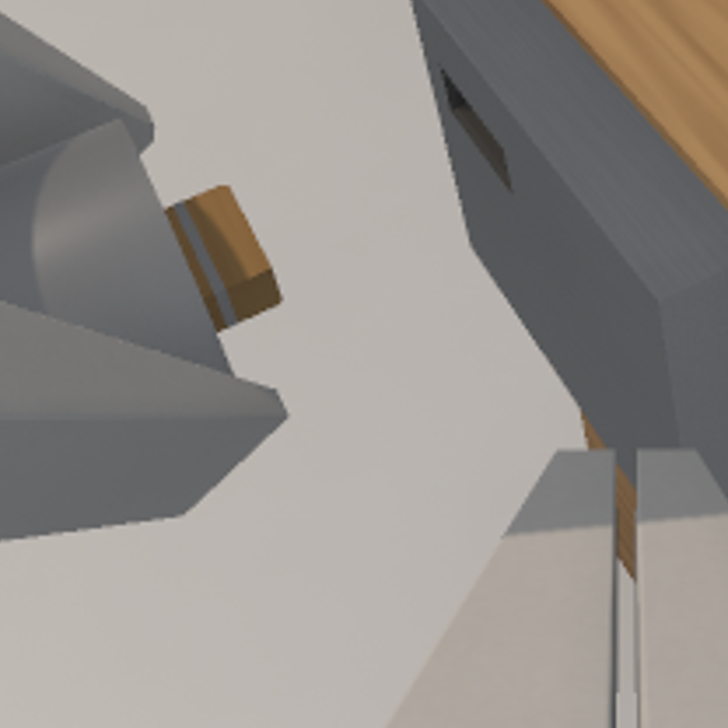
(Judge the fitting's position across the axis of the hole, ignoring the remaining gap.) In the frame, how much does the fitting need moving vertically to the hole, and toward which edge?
1.6 mm, toward the top edge
